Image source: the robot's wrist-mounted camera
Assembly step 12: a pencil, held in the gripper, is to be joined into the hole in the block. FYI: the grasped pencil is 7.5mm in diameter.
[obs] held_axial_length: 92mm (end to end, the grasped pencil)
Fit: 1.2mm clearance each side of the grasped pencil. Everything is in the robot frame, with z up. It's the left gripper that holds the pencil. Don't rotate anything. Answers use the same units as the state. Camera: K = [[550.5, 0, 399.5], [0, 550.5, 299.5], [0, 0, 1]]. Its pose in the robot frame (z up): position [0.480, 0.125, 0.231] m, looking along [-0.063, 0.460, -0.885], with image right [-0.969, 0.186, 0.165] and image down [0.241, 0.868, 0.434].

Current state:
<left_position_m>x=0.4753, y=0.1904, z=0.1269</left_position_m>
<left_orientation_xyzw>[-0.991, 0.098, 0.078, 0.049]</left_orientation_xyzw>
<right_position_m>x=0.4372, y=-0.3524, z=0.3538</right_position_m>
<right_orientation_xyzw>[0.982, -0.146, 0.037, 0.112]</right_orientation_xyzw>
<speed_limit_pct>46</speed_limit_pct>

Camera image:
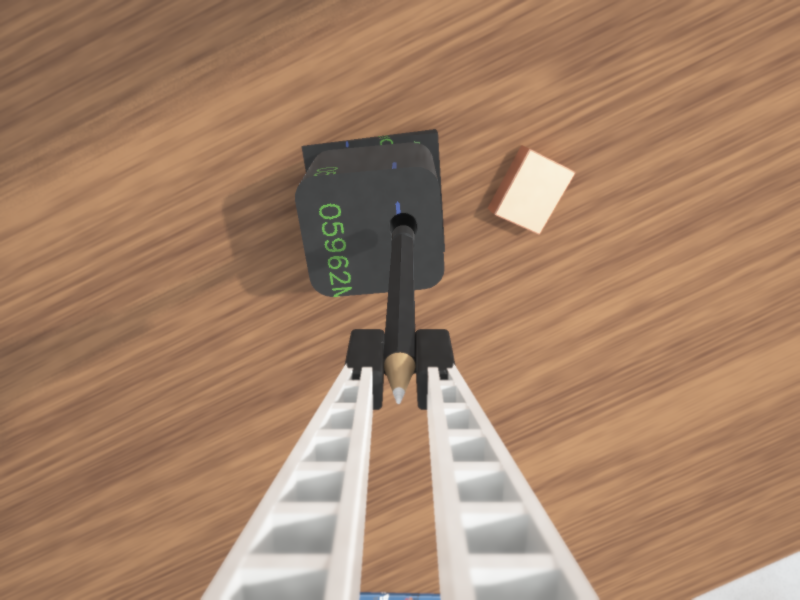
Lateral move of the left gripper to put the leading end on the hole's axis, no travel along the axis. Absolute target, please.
x=0.4755, y=0.1914, z=0.1269
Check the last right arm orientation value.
[0.982, -0.146, 0.037, 0.112]
